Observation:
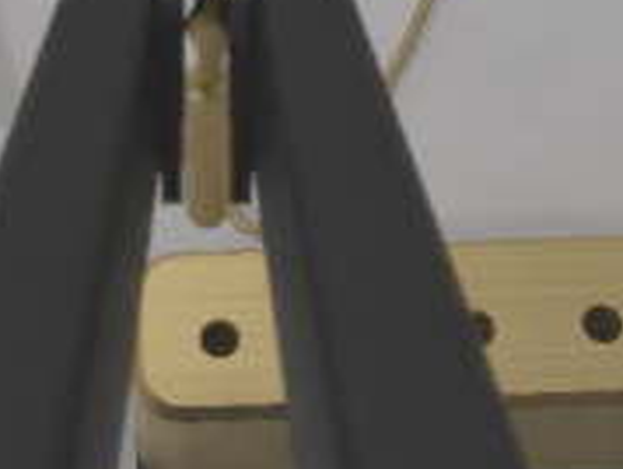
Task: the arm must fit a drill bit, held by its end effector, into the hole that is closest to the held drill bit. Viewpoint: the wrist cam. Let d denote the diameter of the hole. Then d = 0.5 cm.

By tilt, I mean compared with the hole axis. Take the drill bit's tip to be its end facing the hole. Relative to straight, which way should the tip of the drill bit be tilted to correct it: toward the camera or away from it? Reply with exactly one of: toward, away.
away
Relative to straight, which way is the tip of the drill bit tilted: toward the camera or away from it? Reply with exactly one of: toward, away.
toward
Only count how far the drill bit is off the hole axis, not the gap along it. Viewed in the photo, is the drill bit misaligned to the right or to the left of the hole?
Left
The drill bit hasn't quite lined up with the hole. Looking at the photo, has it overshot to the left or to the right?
It has overshot to the left.
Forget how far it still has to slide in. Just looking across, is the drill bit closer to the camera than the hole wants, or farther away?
farther away
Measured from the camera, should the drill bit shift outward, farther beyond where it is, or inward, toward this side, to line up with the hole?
Inward
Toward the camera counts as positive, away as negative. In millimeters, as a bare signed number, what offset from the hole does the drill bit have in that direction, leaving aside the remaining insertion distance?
-2
